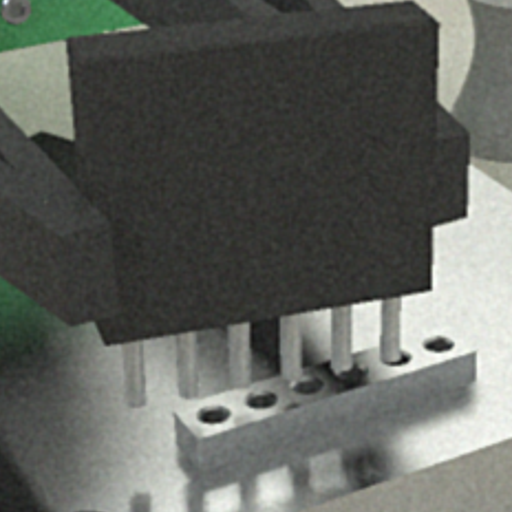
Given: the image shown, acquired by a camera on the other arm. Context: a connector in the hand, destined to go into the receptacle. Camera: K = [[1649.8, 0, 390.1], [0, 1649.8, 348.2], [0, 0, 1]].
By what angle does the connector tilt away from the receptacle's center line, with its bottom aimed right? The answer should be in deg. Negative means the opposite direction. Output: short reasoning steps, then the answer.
Bottom at (266,379)
30 mm back along its center line: (257,84)
If it were straight, that would be at (252,87)
The difference has a component of 4.7 px right
At about 11.55 px/mm, that's 4.7 / 11.55 = 0.4 mm
Its top leans asin(0.4 / 30) = 1° that way, so its bottom points left
=> -1

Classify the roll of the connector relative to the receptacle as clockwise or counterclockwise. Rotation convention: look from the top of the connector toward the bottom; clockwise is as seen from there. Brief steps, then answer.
Across its bottom, its midline runs from (129,404) to (396,356)
Matched to the receptacle, that would run from (137,416) to (386,345)
So it's rolled about 10° clockwise
=> clockwise

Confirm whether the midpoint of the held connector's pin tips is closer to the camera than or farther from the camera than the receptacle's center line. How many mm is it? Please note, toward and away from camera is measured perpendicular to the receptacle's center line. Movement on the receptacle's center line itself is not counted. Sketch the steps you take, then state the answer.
Bottom at (266,379), receptacle at (329,378)
Gap along the axis ≈ 2.5 mm
Pushed straight in, it lands at (267,401)
Its miss has a component of 20.4 px closer to the camera
Scale that way ≈ 5.51 px/mm
Offset = 20.4 / 5.51 = 3.7 mm
=> closer, 3.7 mm

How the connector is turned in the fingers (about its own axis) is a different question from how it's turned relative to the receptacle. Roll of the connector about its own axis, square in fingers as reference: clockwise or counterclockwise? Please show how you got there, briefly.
Across its bottom, its midline runs from (129,404) to (396,356)
Square in the fingers, that would run from (137,416) to (386,345)
So it's rolled about 10° clockwise
=> clockwise
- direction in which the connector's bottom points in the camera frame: [-0.01, 0.86, 0.50]
